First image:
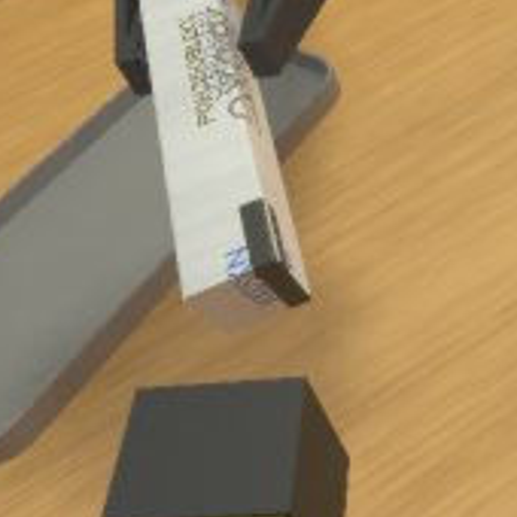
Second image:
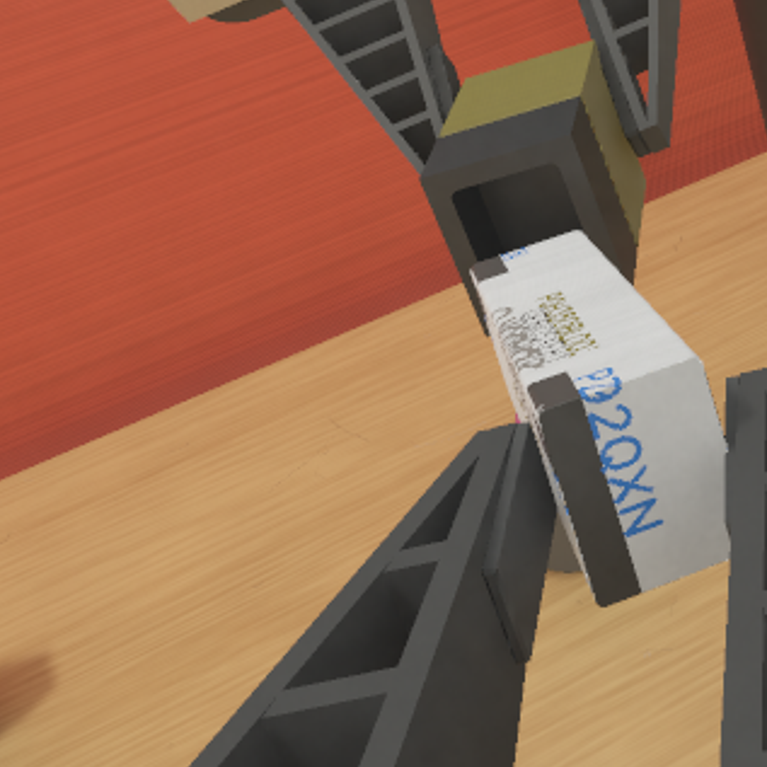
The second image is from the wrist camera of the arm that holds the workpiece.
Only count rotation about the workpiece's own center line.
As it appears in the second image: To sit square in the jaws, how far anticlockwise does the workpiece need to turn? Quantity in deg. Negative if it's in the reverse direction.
-2
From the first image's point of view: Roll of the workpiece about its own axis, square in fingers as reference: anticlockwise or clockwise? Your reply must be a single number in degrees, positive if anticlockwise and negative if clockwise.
-2
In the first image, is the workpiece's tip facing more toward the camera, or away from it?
toward
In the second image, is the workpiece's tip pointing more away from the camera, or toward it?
away
